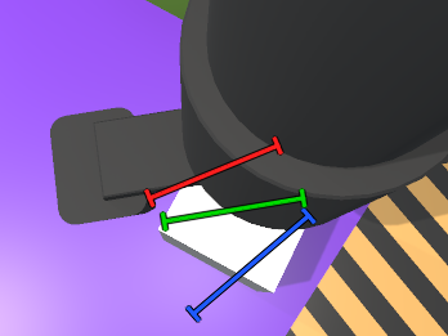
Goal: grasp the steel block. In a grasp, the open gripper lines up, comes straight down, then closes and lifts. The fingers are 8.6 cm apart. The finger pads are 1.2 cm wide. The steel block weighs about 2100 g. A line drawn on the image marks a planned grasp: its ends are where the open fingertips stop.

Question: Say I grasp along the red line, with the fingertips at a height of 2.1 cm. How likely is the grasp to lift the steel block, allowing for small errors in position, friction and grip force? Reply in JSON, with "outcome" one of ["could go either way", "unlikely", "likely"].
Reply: {"outcome": "unlikely"}
